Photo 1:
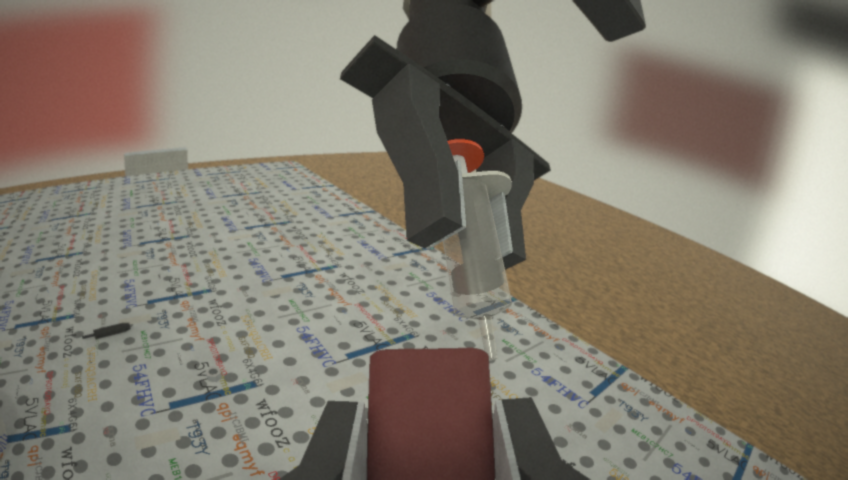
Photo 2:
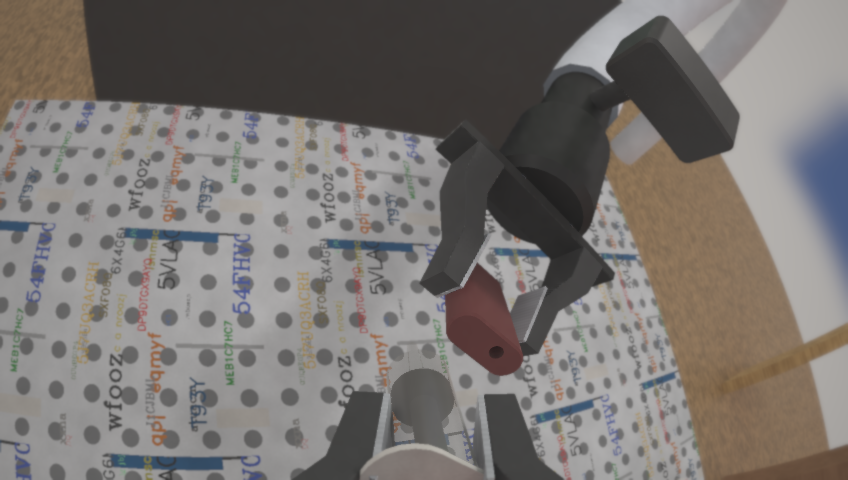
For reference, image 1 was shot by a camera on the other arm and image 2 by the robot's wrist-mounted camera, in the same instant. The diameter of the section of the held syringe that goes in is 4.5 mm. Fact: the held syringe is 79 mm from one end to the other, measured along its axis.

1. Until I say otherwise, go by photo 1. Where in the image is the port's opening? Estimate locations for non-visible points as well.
(413, 354)
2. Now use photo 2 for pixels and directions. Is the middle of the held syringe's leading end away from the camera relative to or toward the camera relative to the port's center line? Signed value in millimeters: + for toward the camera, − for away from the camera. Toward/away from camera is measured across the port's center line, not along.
6.5
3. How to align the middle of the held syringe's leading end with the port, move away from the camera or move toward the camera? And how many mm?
6.5 mm away
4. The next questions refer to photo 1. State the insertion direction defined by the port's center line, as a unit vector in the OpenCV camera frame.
[0.01, 0.85, -0.53]
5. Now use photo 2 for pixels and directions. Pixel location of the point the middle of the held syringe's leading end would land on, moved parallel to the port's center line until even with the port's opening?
(412, 342)
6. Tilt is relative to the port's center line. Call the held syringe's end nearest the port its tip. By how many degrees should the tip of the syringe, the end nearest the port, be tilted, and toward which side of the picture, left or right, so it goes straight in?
9° to the right
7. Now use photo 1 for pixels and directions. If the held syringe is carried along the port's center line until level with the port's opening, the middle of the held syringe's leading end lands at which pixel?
(492, 366)
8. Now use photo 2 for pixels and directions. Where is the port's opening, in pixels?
(496, 352)
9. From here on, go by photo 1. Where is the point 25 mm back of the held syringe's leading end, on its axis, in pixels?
(479, 287)
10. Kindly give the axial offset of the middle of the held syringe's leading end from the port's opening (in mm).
2.5
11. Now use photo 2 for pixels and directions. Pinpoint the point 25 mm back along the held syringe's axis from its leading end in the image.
(420, 391)
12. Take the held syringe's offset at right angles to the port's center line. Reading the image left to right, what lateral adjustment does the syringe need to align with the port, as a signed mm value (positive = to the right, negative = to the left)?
+29.1 mm
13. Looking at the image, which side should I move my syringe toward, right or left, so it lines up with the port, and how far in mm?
Right, 29.1 mm
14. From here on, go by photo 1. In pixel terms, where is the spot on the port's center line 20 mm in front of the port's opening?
(413, 289)
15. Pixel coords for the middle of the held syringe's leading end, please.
(491, 359)
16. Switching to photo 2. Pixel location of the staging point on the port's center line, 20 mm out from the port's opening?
(503, 387)
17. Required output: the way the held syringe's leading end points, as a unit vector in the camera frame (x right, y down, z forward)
[-0.12, -0.31, 0.94]
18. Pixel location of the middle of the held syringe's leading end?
(412, 346)
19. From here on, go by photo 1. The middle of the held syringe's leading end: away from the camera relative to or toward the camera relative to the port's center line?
Away
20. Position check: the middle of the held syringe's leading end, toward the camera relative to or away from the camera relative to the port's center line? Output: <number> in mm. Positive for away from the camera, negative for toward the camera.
18.5
